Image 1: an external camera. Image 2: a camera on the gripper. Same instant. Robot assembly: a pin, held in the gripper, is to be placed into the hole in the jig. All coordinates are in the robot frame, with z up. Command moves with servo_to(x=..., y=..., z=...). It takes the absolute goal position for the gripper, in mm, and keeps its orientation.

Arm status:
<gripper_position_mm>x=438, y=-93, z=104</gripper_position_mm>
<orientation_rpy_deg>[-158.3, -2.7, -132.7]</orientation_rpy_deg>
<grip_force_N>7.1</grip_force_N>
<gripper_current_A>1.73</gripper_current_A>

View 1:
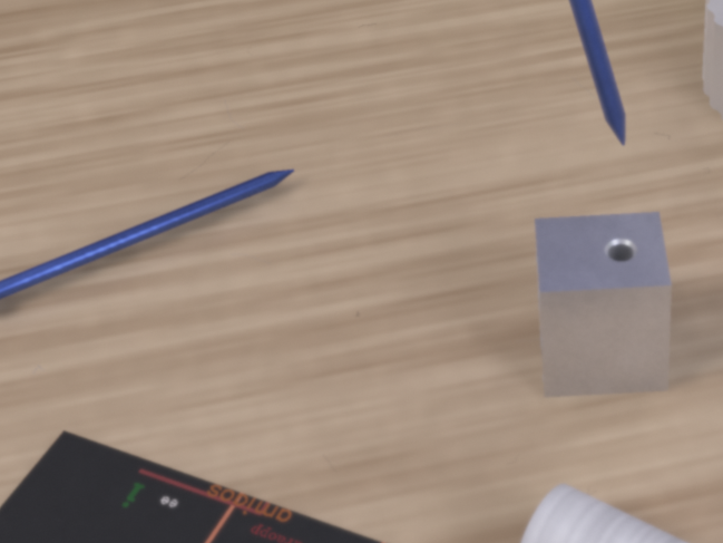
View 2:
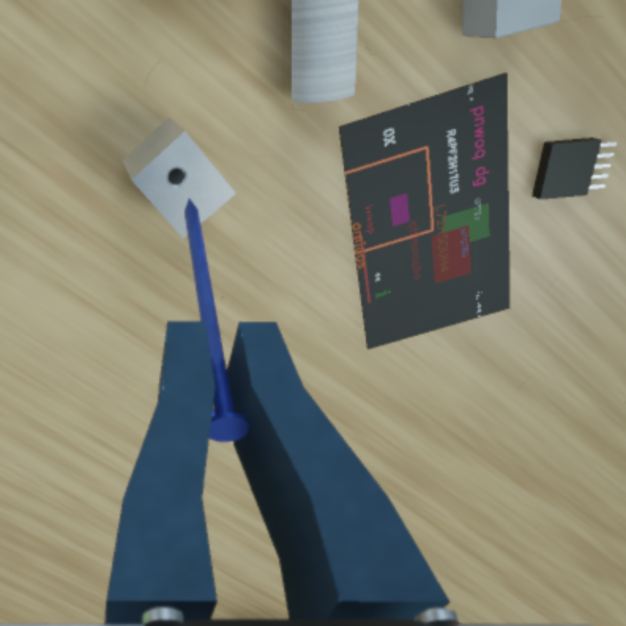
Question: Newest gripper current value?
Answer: 1.73 A
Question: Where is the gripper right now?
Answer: x=438, y=-93, z=104
